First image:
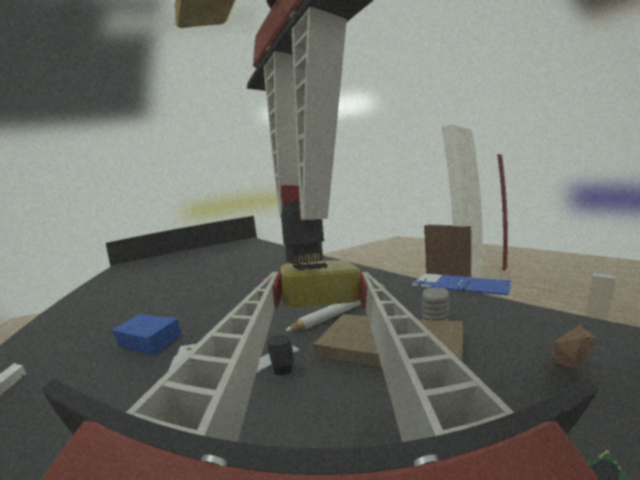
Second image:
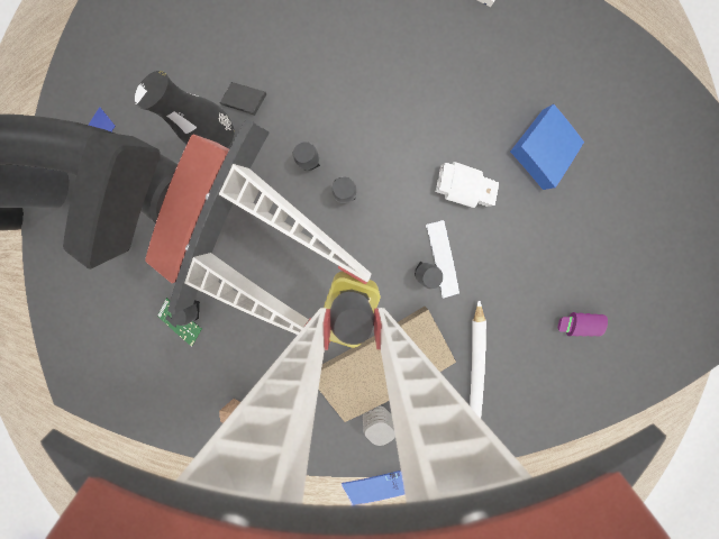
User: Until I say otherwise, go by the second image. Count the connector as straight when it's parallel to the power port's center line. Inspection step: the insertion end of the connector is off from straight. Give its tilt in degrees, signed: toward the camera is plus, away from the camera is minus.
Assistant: -2°
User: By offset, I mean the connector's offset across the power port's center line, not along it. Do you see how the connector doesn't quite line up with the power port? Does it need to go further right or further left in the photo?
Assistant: It needs to go further right.
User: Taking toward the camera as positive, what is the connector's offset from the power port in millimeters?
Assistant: 3 mm
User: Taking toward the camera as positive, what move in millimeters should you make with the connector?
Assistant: -3 mm
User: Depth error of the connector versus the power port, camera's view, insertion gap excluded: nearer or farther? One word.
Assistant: nearer
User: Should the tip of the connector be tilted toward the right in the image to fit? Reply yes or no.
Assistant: yes
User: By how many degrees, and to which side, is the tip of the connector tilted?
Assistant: 4° to the left
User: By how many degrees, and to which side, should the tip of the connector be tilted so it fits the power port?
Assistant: 4° to the right
